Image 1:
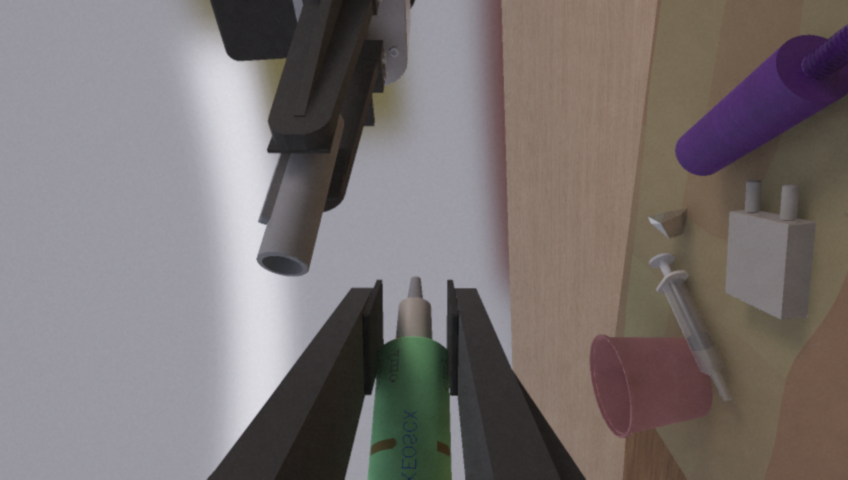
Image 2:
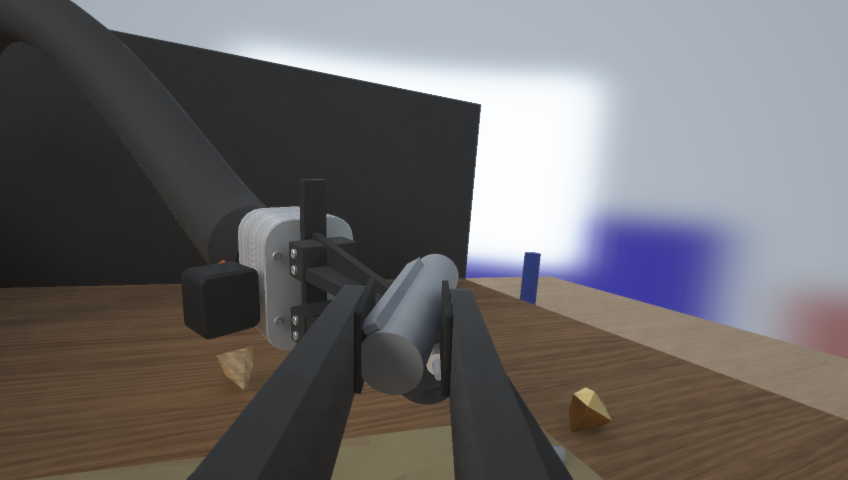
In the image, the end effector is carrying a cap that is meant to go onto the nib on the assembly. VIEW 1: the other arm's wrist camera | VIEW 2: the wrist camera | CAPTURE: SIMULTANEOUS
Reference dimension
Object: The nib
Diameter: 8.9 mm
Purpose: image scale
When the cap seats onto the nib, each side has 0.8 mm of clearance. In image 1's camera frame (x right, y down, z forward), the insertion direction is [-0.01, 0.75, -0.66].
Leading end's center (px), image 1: (282, 265)
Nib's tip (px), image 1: (415, 279)
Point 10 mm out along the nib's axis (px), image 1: (416, 249)
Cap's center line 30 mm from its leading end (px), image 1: (307, 174)
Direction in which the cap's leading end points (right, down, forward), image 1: [-0.09, 0.86, -0.51]
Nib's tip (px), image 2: (438, 376)
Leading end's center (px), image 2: (436, 275)
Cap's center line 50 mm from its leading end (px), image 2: (392, 358)
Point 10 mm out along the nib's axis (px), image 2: (439, 392)
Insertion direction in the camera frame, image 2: [0.01, -0.19, 0.98]
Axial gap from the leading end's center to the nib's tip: 2.7 mm
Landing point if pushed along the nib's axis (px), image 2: (436, 272)
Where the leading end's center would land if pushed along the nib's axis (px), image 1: (280, 274)
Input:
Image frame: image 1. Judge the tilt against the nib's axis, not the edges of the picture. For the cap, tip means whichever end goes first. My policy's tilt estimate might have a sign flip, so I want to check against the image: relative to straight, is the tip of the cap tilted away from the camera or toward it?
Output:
The tip is tilted away from the camera.
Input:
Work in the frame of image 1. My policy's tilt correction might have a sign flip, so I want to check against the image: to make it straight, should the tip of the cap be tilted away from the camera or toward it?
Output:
The tip should be tilted toward the camera.
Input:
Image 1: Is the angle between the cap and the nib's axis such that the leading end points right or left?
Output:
Left
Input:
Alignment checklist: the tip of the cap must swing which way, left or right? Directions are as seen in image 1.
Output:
right
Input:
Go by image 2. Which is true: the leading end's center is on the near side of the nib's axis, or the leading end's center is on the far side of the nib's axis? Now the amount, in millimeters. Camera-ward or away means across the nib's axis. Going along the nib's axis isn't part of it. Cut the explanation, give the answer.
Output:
Near side, 34.7 mm
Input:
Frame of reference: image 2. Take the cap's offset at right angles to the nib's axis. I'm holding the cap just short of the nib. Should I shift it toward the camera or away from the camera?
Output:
I should shift it away from the camera.
